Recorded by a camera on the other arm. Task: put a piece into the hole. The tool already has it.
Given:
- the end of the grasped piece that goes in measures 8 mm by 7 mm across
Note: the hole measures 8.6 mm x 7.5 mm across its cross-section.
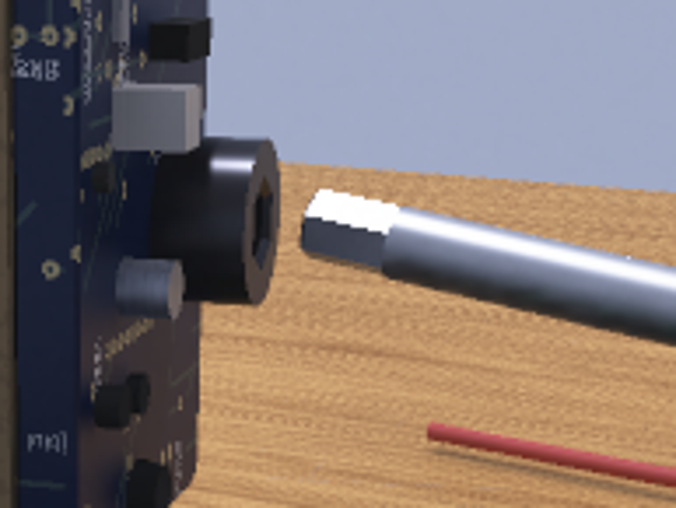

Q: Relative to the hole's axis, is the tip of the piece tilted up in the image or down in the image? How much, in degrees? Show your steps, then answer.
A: Tip at x=310, y=222
30 mm back along its center line: x=570, y=283
If it were straight, that would be at x=583, y=235
The difference has a component of 47.9 px down in the image
At about 9.52 px/mm, that's 47.9 / 9.52 = 5.0 mm
Its tail end leans asin(5.0 / 30) = 10° that way, so its tip points up in the image
=> 10° up
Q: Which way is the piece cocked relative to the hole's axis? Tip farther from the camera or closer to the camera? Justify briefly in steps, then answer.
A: If it were straight, the piece would be seen about 79° from end-on
It's seen about 72° from end-on
Its tail end leans 79 - 72 = 7° closer to the camera, so its tip points farther from the camera
=> Farther
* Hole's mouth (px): x=262, y=223
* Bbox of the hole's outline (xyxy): [254, 185, 270, 260]
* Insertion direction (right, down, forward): [-0.95, -0.11, 0.28]
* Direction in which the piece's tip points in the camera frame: [-0.89, -0.30, 0.35]
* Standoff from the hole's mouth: 4.9 mm
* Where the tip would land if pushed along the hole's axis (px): x=268, y=220
